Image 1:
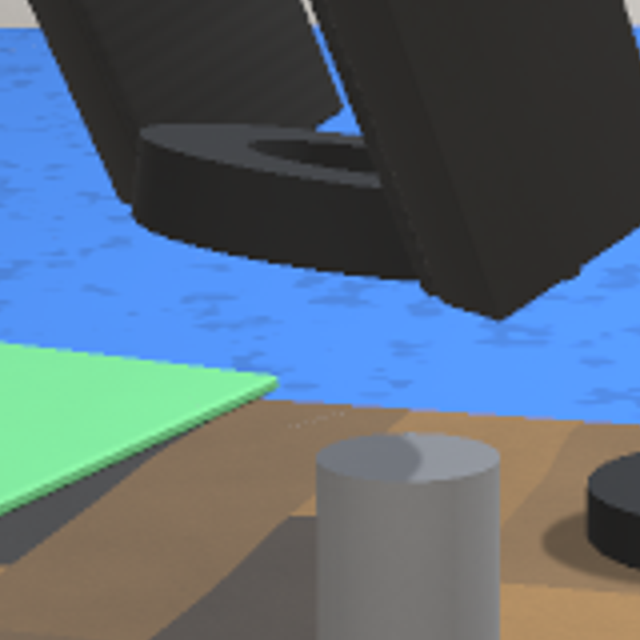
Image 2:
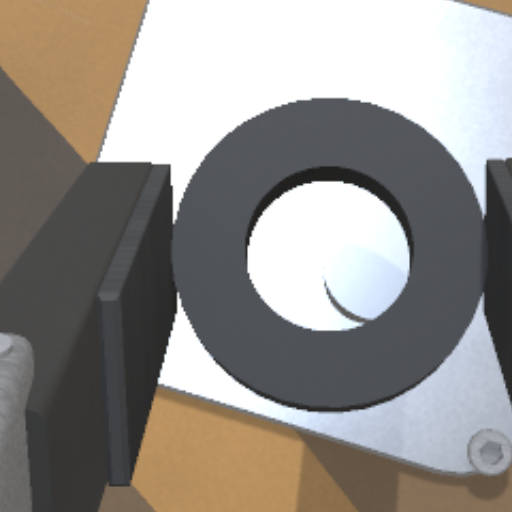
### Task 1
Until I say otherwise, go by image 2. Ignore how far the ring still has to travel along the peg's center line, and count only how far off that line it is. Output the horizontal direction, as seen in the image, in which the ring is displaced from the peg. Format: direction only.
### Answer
left
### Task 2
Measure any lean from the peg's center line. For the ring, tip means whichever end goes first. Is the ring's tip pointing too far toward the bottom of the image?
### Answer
Yes
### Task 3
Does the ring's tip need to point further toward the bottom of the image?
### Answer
No
